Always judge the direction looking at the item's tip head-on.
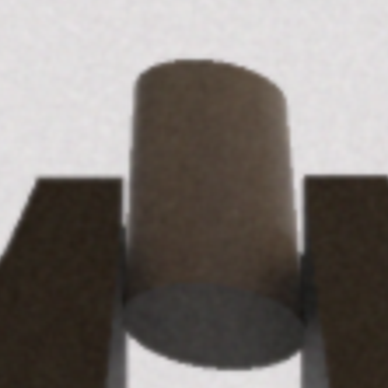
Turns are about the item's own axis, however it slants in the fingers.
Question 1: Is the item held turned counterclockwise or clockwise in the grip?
counterclockwise
